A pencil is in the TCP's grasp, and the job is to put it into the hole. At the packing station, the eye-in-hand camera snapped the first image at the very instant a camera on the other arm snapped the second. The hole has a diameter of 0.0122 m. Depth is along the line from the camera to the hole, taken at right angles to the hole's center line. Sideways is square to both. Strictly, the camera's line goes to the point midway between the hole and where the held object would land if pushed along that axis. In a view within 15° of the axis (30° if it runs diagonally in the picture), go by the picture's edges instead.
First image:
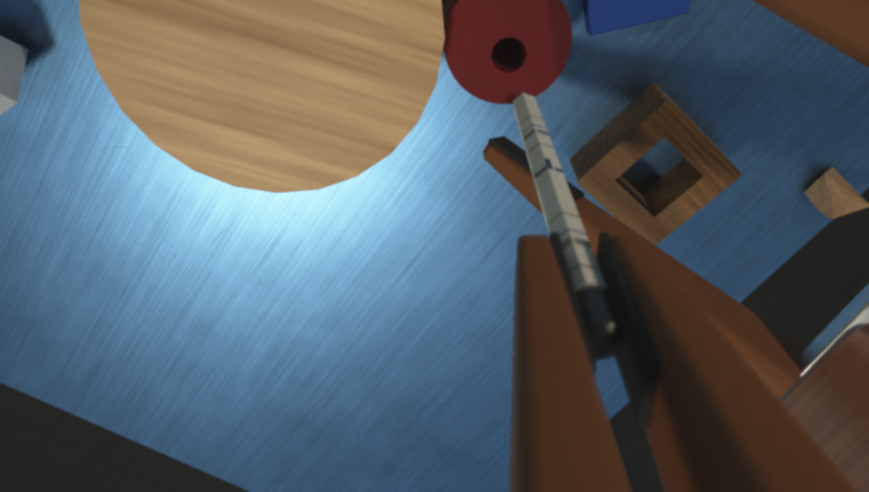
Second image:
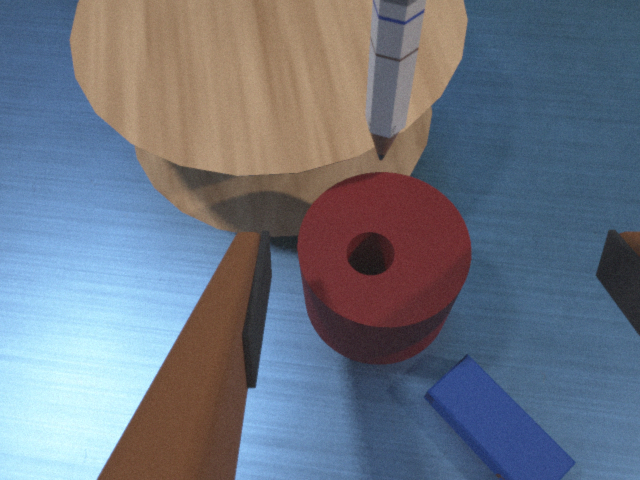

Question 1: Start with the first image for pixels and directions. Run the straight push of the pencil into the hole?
Yes. It's lined up and straight, so push it straight in.
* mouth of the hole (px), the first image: (508, 55)
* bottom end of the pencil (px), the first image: (520, 92)
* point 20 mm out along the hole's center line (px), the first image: (514, 72)
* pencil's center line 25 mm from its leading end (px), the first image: (530, 122)
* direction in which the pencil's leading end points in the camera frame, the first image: [0.00, -0.50, 0.86]
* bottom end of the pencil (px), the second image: (380, 159)
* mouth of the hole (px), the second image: (370, 253)
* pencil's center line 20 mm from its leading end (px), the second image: (389, 85)
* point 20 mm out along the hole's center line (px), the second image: (374, 213)
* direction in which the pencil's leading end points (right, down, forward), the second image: [0.02, 0.46, 0.89]
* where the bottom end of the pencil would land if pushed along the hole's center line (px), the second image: (370, 252)
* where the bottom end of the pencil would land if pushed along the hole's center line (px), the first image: (508, 54)
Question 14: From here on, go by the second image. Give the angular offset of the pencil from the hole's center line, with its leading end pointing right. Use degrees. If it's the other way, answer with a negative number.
0
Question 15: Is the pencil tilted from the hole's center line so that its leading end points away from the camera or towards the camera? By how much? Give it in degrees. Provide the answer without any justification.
0 deg
